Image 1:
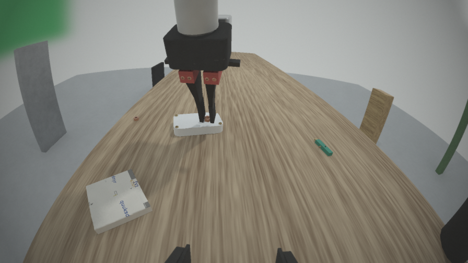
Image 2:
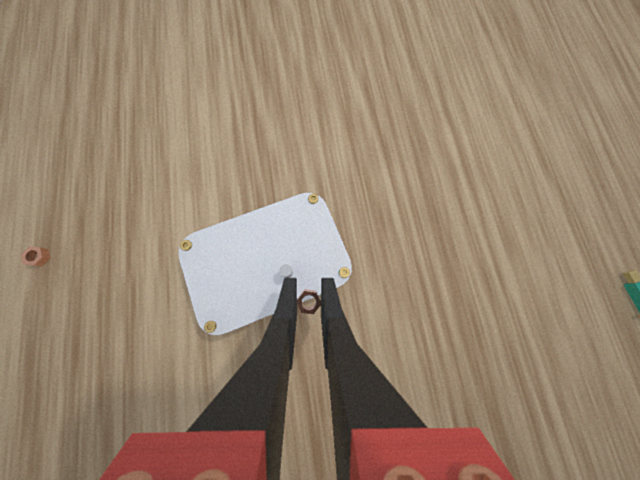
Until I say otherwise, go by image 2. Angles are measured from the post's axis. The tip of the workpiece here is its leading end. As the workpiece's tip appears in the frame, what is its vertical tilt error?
Tip tilted up
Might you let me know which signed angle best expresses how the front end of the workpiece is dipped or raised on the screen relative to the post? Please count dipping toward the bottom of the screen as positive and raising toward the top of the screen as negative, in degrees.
-12°
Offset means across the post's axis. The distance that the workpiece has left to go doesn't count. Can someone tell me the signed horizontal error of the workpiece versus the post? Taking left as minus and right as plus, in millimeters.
+10.9 mm
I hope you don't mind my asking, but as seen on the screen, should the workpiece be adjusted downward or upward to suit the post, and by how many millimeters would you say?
Upward, 13.6 mm
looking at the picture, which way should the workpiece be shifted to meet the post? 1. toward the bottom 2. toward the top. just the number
2
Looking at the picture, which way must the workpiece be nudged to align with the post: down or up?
Up
